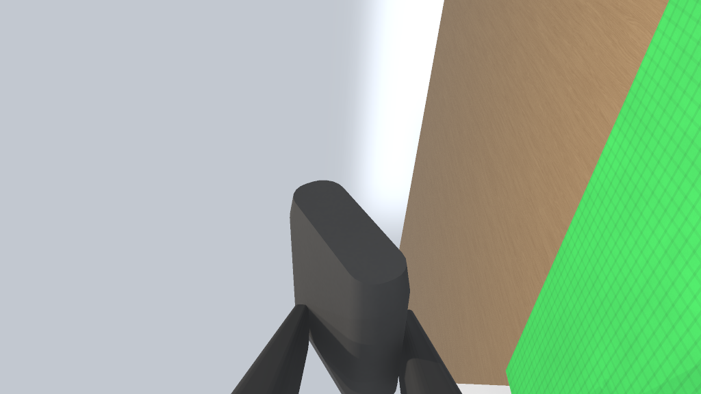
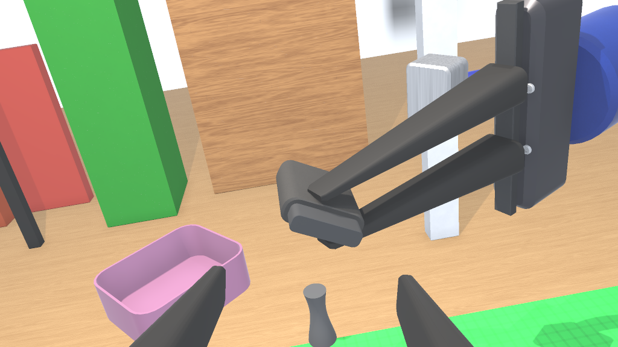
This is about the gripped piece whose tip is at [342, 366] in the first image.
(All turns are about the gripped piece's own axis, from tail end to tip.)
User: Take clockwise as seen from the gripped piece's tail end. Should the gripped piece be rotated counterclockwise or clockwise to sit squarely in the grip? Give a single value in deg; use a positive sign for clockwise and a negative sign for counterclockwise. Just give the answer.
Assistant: +32
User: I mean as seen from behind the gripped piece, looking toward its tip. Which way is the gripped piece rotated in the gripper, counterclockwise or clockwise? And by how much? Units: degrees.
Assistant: Counterclockwise, 32 deg
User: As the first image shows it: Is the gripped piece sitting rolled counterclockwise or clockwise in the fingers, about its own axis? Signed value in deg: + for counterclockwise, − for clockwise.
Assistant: +32
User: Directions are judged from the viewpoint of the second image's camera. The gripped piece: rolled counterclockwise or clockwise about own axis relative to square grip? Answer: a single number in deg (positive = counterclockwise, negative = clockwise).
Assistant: -32
